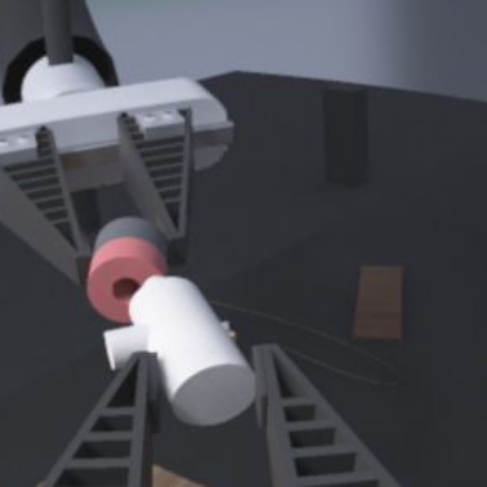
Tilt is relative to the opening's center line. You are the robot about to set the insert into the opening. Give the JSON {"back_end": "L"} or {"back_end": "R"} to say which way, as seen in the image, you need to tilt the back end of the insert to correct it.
{"back_end": "L"}

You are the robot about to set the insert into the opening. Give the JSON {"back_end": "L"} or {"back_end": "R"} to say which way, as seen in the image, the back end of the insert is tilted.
{"back_end": "R"}

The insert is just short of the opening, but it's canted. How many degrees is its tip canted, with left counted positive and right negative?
+15°

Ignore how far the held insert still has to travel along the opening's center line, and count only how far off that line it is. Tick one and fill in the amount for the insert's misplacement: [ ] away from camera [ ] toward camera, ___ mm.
Toward camera, 5.0 mm

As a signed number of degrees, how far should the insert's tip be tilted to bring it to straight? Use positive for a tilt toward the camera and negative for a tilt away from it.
+7°

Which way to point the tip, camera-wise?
Toward the camera.

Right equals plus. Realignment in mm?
-8.0 mm
